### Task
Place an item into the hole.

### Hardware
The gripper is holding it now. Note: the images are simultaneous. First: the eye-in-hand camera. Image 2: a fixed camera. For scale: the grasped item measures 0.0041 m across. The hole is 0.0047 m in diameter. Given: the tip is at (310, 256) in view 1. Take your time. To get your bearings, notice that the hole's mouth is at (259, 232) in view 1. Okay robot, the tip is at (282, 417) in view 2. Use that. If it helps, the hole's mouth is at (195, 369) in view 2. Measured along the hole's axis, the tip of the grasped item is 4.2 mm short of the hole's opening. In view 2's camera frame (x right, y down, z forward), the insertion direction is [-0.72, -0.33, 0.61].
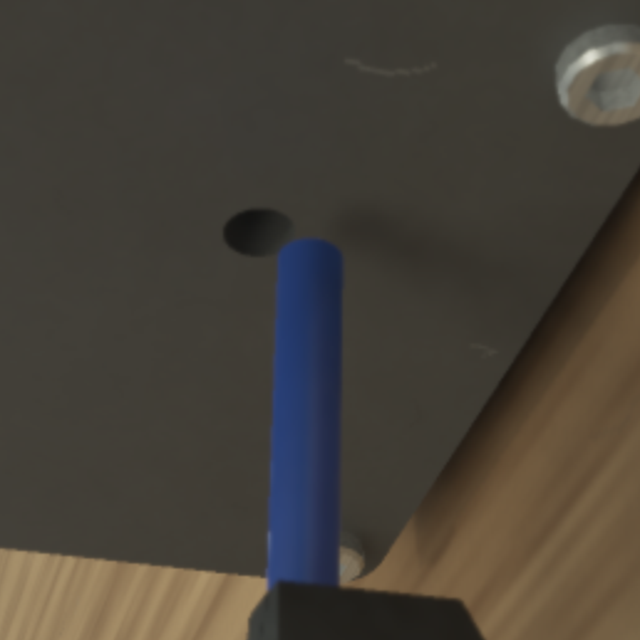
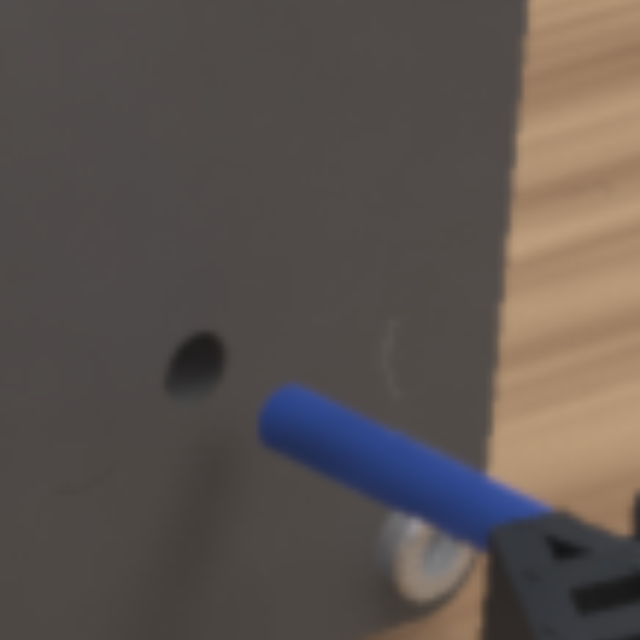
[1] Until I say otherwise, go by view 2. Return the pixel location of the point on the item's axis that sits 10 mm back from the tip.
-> (392, 470)
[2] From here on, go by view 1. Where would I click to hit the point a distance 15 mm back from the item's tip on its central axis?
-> (306, 457)
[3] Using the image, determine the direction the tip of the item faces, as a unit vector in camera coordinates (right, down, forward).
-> [0.02, -0.85, 0.53]
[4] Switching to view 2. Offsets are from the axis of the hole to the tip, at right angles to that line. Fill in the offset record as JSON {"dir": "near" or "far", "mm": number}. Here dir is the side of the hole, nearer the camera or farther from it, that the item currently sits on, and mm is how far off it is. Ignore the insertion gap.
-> {"dir": "far", "mm": 3.9}
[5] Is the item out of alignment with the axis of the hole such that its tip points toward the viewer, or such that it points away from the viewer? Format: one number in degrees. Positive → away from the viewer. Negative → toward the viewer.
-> 5
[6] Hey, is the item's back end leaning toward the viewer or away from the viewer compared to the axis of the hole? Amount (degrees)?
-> toward, 5°
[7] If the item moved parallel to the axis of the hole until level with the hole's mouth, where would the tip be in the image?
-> (233, 392)
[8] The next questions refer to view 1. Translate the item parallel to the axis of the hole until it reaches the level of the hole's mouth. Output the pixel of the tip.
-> (307, 206)
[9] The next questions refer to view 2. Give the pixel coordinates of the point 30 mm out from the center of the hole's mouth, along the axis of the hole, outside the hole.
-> (552, 552)
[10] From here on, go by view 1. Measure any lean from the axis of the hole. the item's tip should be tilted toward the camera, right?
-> no
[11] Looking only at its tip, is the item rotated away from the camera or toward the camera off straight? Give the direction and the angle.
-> Toward the camera, 2°
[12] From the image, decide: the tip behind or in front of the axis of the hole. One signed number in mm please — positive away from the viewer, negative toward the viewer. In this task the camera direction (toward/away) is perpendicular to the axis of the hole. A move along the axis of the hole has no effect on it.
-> -2.3
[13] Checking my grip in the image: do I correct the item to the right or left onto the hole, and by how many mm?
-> Left, 3.2 mm
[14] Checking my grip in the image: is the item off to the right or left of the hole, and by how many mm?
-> Right, 3.2 mm
